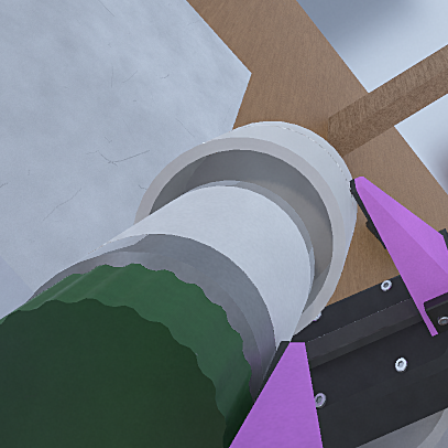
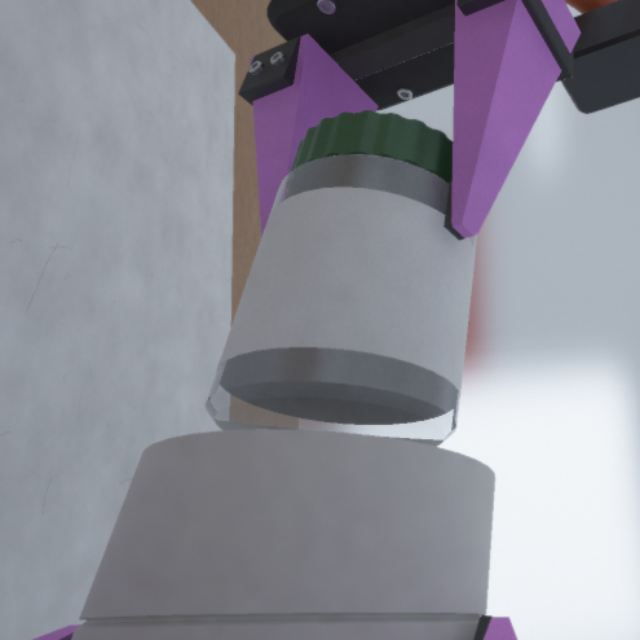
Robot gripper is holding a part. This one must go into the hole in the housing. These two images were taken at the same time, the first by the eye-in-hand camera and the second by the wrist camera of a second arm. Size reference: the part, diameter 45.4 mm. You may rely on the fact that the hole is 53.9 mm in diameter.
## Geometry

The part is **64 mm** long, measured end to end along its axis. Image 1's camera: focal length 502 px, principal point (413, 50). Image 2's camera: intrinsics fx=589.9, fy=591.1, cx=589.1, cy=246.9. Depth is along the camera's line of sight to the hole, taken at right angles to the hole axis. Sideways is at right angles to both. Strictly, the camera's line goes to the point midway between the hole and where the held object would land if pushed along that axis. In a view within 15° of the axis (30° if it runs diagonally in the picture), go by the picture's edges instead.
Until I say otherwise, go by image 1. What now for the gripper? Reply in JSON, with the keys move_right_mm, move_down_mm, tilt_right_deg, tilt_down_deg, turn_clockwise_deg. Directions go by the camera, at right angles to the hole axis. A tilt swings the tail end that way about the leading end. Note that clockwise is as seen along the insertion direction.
{"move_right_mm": -0.7, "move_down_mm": -2.2, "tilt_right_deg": 0, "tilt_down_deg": 0, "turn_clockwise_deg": 0}
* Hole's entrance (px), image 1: (238, 244)
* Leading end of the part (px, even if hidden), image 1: (232, 262)
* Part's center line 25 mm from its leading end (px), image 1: (193, 309)
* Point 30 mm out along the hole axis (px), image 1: (194, 294)
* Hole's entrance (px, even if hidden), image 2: (333, 474)
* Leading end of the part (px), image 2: (336, 432)
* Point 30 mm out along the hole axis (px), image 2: (363, 329)
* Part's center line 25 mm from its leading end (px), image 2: (361, 315)
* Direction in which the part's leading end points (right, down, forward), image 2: [0.02, 0.84, -0.54]
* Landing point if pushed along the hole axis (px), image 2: (327, 471)
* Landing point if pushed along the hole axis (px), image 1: (241, 251)
